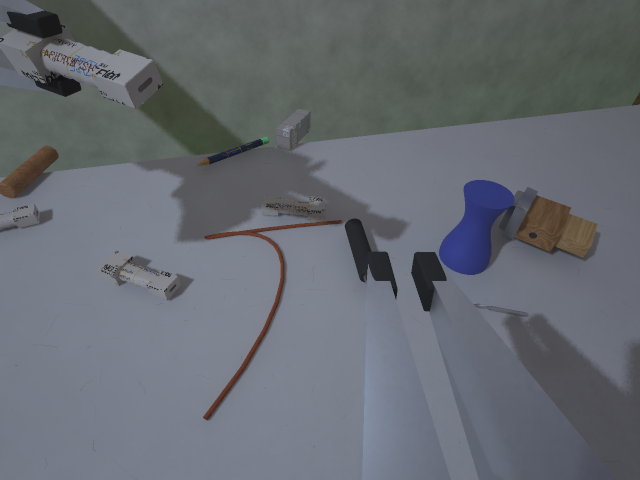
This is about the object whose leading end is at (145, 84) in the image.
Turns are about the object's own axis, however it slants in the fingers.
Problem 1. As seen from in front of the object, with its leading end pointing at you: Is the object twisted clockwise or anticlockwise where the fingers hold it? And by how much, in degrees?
14° anticlockwise
